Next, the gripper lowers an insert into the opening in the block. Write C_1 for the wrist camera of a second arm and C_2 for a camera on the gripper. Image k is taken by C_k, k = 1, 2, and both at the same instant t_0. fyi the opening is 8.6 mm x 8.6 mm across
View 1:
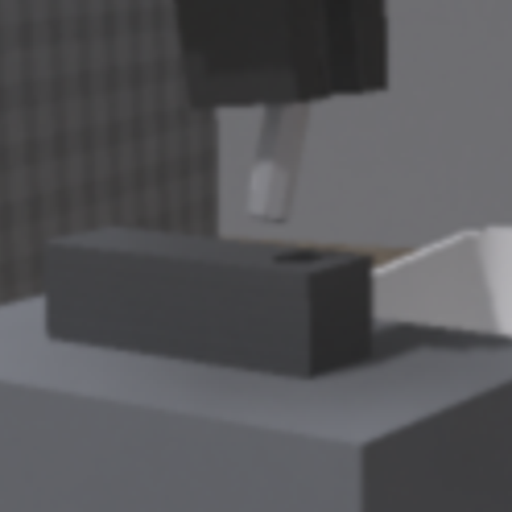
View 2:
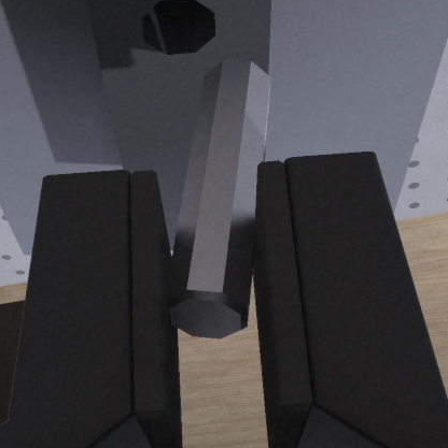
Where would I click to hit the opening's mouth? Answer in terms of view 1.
(296, 258)
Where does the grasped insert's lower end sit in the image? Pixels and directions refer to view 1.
(267, 218)
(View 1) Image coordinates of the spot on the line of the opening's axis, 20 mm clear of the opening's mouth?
(295, 145)
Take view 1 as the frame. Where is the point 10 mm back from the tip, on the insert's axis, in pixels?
(277, 162)
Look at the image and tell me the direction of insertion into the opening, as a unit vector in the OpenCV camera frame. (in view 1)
[0.01, 0.95, 0.32]
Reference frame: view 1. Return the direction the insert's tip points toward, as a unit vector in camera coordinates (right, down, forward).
[-0.18, 0.95, 0.25]
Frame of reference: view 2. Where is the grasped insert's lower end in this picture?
(237, 83)
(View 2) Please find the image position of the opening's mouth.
(178, 27)
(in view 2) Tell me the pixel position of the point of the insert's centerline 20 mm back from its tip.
(219, 217)
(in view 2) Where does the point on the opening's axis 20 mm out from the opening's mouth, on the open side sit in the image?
(185, 163)
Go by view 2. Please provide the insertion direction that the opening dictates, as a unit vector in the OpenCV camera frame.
[-0.02, -0.86, 0.51]
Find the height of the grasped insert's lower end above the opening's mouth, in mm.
8
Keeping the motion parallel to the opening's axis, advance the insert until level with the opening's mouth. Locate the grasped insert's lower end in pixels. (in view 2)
(232, 34)
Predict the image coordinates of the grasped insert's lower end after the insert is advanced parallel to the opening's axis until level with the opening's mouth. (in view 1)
(267, 262)
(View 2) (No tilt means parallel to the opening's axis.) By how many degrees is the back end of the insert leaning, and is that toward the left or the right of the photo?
9°, toward the left.
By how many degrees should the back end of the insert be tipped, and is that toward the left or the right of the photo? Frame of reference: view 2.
9°, toward the right.
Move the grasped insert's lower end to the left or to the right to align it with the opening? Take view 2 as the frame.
Left
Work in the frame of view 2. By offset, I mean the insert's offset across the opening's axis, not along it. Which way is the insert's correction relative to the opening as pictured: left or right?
Left
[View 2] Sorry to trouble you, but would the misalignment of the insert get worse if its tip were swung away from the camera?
Yes
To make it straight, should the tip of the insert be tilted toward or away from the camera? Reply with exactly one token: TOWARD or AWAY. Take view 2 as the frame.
TOWARD
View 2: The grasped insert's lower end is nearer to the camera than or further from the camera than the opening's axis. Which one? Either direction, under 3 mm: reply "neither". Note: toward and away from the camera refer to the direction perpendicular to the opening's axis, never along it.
neither
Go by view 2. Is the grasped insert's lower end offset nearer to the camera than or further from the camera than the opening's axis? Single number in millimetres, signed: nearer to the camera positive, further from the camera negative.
-2
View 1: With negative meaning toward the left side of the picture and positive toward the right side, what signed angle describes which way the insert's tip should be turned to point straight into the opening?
+11°
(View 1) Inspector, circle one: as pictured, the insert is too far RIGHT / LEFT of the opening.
Left
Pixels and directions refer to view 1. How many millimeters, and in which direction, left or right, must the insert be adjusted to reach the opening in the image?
5 mm, right
